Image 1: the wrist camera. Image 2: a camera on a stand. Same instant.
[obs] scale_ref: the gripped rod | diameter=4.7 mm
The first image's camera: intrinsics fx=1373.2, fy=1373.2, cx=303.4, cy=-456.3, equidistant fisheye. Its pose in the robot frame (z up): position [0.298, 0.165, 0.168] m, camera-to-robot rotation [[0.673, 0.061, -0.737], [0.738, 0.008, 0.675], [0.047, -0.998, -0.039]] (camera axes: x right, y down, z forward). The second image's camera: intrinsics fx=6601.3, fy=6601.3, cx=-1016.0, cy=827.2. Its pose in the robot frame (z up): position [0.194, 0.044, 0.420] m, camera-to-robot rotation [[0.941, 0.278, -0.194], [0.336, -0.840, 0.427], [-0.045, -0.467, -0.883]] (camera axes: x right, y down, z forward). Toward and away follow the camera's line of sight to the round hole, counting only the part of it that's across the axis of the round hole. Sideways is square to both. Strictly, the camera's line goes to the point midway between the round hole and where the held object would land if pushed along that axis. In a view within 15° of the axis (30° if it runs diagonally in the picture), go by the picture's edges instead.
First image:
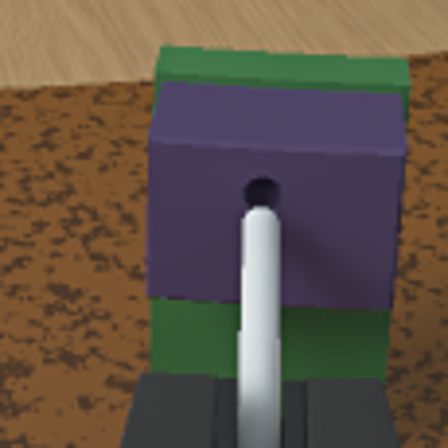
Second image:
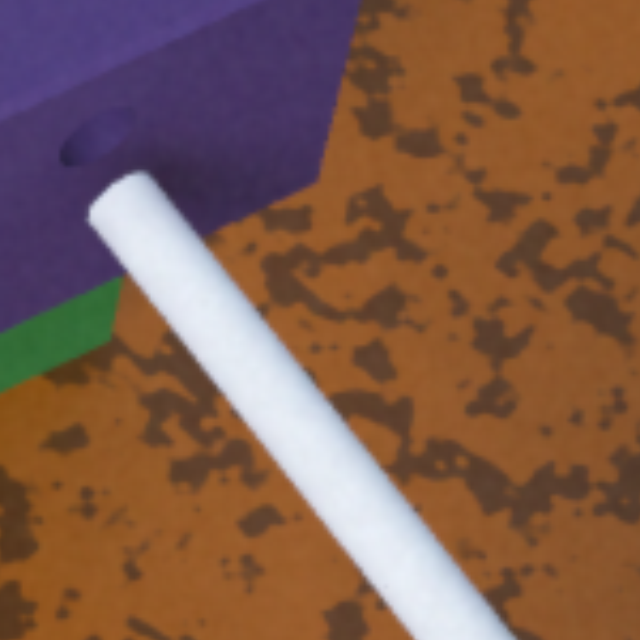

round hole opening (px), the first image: [262, 194]
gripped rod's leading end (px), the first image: [260, 221]
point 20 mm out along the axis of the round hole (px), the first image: [256, 267]
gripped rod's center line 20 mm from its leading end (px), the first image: [260, 297]
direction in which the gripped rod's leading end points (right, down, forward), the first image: [-0.02, -0.04, 1.00]
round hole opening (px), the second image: [97, 136]
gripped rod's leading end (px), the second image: [120, 199]
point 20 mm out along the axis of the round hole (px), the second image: [267, 372]
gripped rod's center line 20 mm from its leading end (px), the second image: [301, 430]
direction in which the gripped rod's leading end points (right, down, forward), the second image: [-0.49, -0.76, 0.43]
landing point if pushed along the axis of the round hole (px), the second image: [92, 161]
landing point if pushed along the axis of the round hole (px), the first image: [261, 210]
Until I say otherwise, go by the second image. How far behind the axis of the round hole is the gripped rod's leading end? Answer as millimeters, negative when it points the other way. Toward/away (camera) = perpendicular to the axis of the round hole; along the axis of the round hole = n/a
+2.5
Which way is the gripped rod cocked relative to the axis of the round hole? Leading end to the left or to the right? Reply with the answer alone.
left
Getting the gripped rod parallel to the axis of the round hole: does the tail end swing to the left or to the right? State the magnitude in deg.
2° left
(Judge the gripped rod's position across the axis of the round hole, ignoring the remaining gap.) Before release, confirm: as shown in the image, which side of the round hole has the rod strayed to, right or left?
Left
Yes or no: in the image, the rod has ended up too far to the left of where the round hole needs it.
Yes
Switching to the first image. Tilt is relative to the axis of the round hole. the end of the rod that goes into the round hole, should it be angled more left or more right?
right
